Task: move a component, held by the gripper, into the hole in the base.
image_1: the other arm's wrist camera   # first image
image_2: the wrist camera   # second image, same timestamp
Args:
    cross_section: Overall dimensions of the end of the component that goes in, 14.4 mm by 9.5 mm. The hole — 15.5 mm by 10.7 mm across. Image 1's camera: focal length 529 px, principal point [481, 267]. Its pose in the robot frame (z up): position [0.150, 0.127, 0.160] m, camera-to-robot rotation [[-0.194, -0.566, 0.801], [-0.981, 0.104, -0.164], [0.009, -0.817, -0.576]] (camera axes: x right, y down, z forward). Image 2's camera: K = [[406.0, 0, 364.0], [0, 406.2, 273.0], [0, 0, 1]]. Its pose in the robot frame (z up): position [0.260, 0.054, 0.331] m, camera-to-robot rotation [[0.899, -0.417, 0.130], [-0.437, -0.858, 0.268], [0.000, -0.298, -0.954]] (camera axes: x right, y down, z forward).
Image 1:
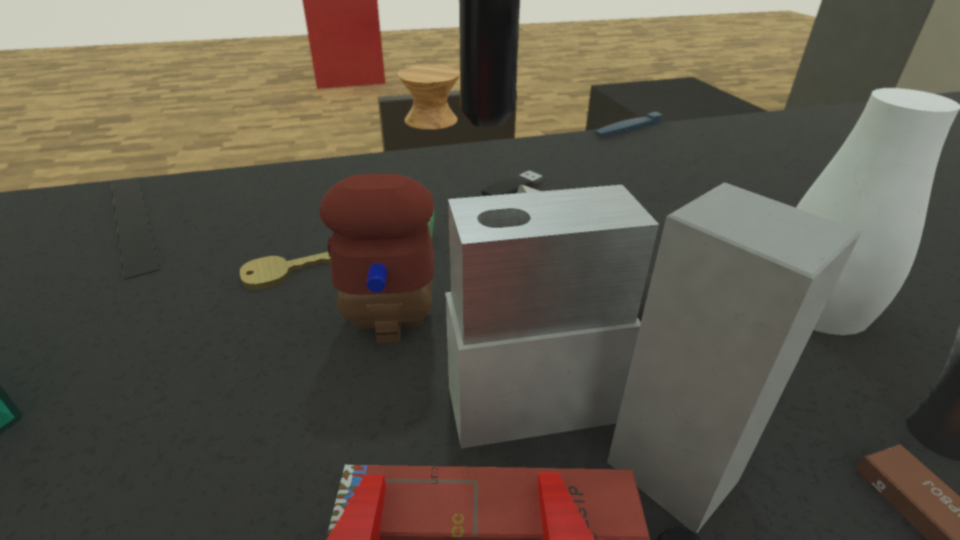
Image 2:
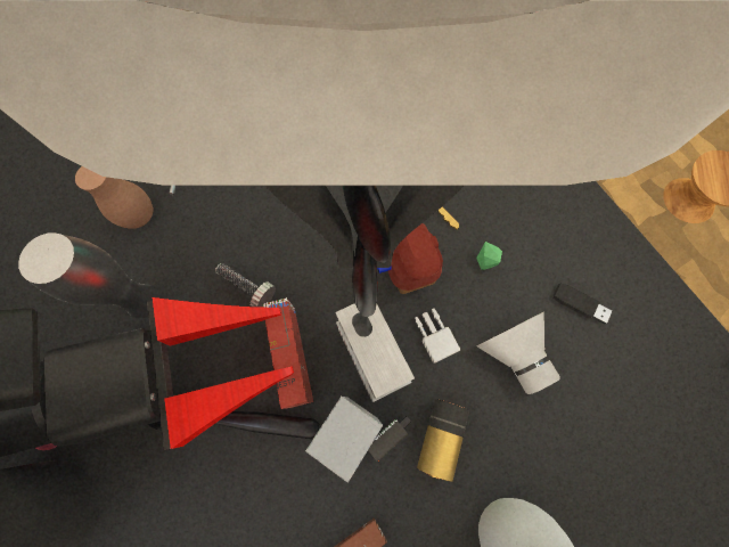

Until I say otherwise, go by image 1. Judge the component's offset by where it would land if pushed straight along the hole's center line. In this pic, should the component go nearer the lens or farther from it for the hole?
Nearer
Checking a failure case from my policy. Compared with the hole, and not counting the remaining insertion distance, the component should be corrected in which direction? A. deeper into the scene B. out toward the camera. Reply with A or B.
B
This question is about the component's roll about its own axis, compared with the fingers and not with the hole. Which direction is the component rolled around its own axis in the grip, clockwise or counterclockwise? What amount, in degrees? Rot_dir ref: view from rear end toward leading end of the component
27° counterclockwise
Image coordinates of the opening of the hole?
[504, 217]
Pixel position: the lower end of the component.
[487, 122]
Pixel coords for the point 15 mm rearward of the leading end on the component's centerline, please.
[488, 63]
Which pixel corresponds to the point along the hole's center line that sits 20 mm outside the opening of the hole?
[506, 151]
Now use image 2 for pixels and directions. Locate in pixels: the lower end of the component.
[364, 305]
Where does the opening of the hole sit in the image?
[362, 324]
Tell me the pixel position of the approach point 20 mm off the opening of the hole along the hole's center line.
[361, 318]
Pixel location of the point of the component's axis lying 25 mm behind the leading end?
[364, 294]
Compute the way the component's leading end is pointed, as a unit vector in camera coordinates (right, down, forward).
[0.00, 0.30, 0.95]
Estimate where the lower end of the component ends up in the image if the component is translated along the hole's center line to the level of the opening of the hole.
[364, 315]
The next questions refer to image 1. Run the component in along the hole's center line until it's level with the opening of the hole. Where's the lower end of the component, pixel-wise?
[486, 212]
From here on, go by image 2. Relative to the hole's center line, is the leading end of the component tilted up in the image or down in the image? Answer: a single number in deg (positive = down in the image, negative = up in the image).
0
